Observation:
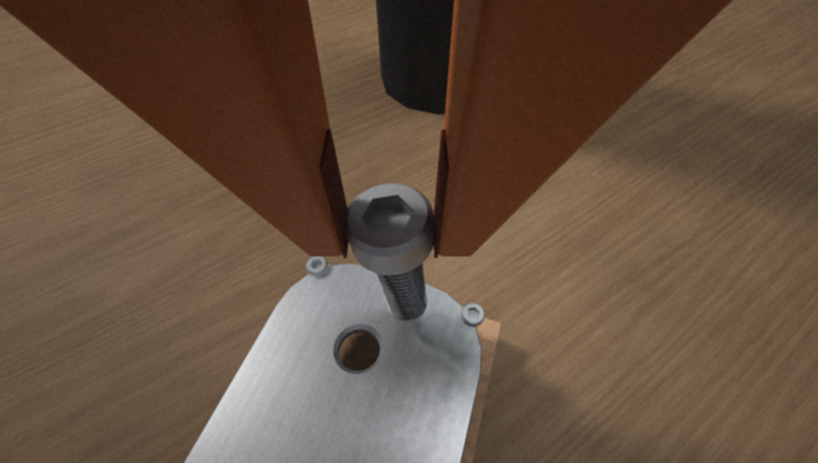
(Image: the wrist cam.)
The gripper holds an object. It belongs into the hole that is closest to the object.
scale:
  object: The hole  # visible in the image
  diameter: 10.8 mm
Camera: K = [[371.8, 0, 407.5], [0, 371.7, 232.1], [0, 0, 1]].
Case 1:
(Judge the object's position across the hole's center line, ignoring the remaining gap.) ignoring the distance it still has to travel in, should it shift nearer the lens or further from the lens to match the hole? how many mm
nearer the lens, 6.2 mm
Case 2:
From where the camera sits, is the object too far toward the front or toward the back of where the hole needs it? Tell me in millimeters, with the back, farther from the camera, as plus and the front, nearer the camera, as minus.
+6.2 mm
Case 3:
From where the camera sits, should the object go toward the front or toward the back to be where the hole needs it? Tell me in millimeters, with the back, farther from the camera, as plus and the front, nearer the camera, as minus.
-6.2 mm
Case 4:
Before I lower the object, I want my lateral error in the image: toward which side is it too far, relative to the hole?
The right.
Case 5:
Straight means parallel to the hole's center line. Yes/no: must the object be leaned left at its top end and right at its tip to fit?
no
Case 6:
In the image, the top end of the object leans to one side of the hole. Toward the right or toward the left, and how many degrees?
Toward the left, 5°
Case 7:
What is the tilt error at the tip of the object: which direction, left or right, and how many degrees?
Right, 5°
